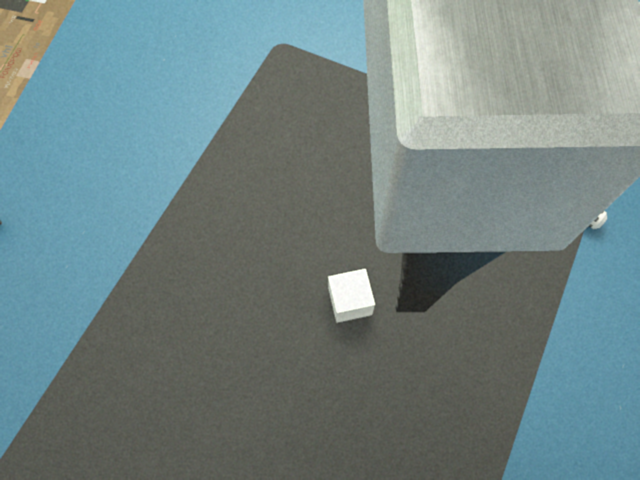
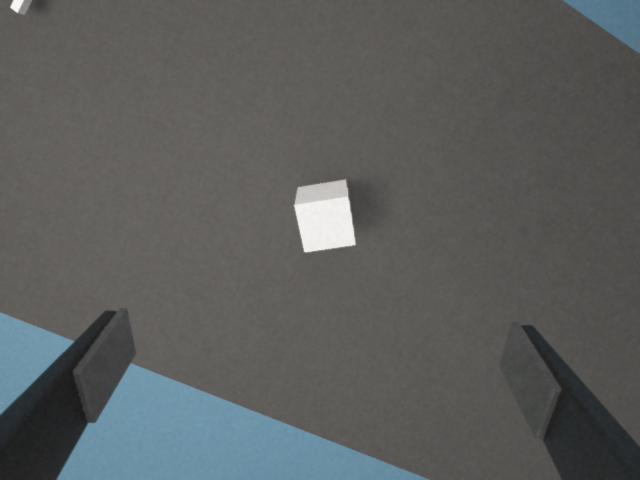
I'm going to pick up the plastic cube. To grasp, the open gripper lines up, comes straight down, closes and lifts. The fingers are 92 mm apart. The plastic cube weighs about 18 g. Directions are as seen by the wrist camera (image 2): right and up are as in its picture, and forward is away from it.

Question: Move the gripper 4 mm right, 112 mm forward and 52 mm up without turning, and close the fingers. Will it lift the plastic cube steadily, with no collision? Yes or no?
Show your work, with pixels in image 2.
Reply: Open fingertips: [235, 181] and [418, 187]
Their height above the table: 21 mm
Way in: clear.
The fingers overlap it by 6 mm from their tips.
They meet a corner or a slope.
That's too steep for friction to hold.
Answer: No
